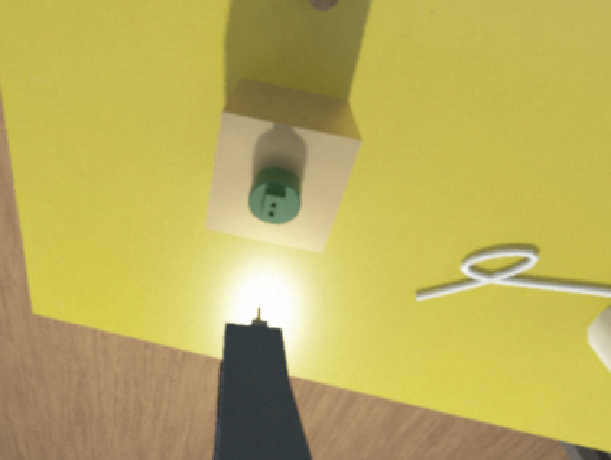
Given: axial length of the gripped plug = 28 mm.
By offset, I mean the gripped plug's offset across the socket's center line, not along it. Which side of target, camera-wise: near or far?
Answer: Far.
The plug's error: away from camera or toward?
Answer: Away from the camera.
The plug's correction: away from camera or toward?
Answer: Toward the camera.
